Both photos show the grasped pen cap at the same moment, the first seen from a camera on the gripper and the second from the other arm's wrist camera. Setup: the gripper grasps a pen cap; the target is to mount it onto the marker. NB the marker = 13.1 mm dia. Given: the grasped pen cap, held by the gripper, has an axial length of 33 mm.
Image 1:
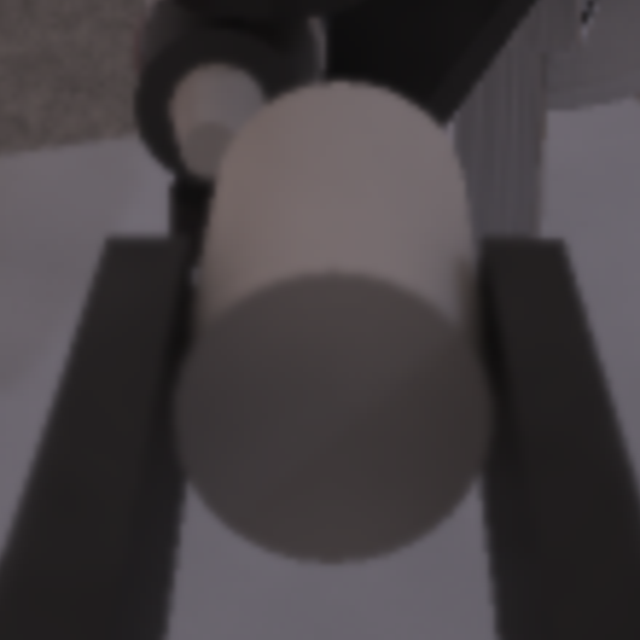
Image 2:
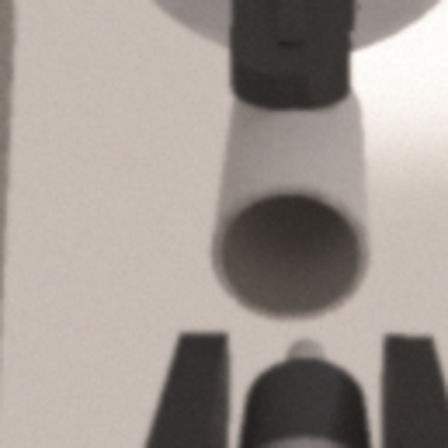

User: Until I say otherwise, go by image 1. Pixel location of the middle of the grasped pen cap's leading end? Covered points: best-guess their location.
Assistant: (341, 200)

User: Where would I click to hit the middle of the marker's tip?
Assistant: (210, 150)

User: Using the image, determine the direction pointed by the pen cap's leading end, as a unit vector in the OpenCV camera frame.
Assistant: [-0.03, -0.27, 0.96]

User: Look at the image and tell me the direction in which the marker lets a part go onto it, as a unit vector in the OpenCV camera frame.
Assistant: [-0.04, -0.28, 0.96]

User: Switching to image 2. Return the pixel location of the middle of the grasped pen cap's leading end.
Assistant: (290, 256)

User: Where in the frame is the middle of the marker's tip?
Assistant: (306, 354)

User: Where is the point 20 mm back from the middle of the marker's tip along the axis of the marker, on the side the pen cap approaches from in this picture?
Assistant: (307, 255)

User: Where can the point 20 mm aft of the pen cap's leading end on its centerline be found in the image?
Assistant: (294, 168)

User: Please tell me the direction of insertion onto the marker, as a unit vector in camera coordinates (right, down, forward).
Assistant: [0.01, 0.51, -0.86]

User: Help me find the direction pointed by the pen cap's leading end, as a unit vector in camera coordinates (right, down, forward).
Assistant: [0.00, 0.50, -0.86]

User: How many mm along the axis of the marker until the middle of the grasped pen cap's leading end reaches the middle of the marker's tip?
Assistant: 4.9 mm

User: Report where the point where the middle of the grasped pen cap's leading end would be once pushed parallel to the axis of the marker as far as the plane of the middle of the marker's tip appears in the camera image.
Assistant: (289, 281)

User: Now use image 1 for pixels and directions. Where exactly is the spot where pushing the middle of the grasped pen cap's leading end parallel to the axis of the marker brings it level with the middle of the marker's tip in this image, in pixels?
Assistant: (341, 175)

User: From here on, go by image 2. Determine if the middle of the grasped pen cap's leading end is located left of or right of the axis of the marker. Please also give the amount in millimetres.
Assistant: 1.8 mm left

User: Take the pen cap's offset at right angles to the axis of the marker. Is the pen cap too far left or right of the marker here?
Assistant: left

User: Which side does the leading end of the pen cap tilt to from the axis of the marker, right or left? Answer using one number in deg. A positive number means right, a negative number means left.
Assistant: 0

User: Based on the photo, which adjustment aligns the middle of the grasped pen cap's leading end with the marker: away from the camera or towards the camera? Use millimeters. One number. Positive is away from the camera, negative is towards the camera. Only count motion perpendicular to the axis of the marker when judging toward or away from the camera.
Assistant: 8.7

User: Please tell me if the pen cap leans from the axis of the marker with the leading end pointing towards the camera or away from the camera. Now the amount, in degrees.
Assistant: 0 degrees

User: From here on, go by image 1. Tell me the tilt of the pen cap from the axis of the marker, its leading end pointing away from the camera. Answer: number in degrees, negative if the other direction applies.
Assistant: 0

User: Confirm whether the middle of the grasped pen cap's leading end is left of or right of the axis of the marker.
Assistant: right

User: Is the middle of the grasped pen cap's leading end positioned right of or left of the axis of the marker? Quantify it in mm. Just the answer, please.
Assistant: 8.8 mm right
